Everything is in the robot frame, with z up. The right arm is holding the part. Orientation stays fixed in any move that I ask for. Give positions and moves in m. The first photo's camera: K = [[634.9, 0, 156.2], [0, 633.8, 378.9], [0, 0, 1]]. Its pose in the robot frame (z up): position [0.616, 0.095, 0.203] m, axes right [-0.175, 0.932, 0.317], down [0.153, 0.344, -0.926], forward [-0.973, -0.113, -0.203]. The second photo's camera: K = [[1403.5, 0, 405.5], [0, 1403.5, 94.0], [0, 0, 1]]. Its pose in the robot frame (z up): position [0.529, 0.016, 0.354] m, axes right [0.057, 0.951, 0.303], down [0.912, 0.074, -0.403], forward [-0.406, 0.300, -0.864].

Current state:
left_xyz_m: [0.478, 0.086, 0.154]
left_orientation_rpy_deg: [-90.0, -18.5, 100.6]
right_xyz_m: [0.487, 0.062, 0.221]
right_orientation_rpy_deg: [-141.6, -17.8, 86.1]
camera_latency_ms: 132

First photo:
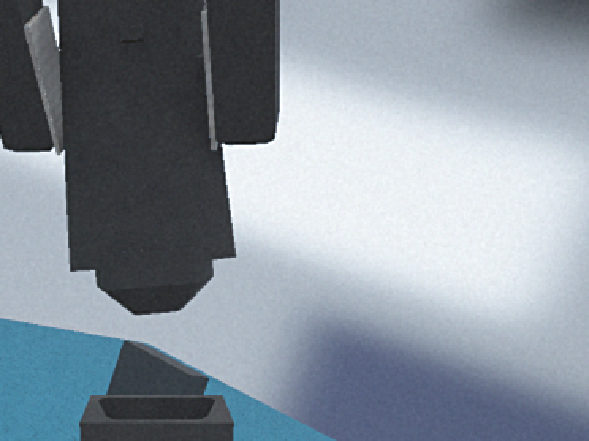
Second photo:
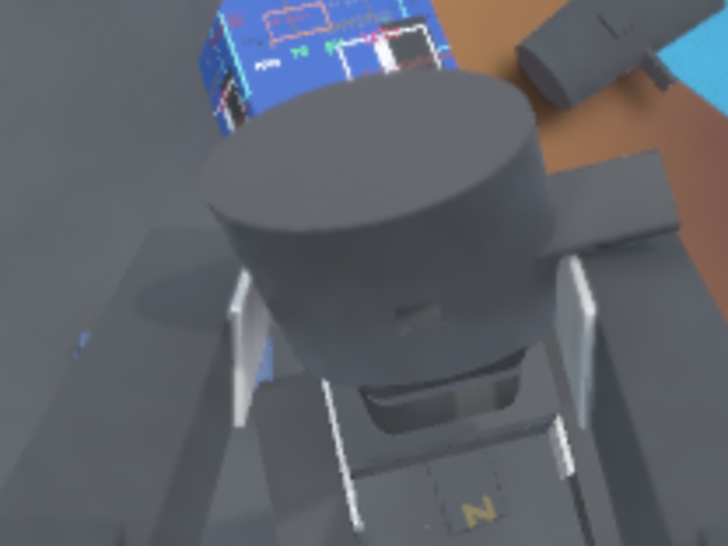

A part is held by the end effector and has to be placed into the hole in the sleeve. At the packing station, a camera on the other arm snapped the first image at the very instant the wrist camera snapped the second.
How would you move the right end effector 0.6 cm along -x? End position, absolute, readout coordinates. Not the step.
[0.481, 0.062, 0.221]
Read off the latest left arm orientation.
[-90.0, -18.5, 100.6]
